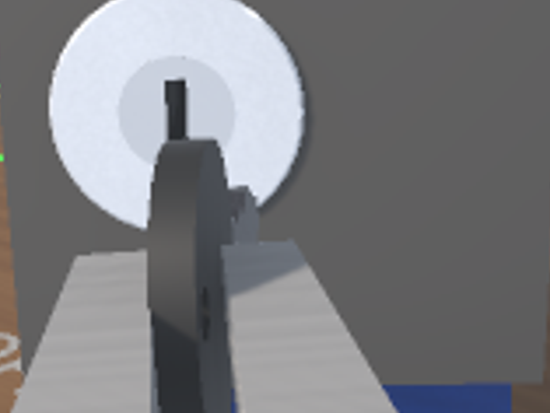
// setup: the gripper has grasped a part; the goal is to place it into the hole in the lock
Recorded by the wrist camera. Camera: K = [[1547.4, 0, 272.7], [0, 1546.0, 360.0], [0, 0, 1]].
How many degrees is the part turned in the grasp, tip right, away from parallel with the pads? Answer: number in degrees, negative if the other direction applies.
9
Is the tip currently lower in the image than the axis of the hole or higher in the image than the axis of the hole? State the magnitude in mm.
higher, 1.1 mm
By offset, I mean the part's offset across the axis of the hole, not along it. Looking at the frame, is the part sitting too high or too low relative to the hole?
Too high
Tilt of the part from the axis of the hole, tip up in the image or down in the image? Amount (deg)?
down, 8 deg
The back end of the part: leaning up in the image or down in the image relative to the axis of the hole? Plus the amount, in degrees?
up, 8 deg
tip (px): (246, 209)
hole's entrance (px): (176, 114)
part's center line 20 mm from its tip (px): (222, 250)
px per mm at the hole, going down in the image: 8.2
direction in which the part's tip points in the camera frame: [0.09, -0.26, 0.96]
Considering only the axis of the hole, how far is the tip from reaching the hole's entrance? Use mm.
Hard to tell when looking along the axis: roughly 30 to 49 mm. A look from the side would settle it.
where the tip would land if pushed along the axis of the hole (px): (249, 105)
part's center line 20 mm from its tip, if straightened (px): (244, 283)
